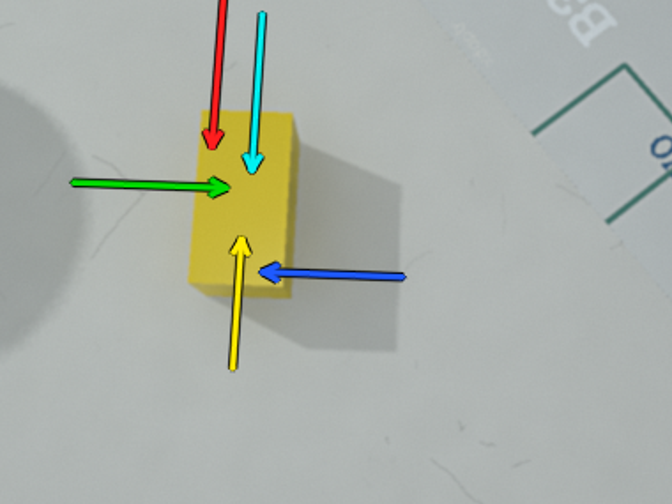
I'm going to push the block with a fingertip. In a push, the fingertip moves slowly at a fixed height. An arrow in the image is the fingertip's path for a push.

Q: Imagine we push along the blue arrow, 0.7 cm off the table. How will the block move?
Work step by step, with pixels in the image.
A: The push goes from (402, 277) to (262, 272).
In the image, it goes mostly left.
The center of mass is at (247, 207). Projected to the push's height, it's at (250, 211).
The push's line passes below the center of mass.
Pushing left, below the center of mass, turns it clockwise.
Answer: It slides, and turns clockwise by about 25° (seen from above).
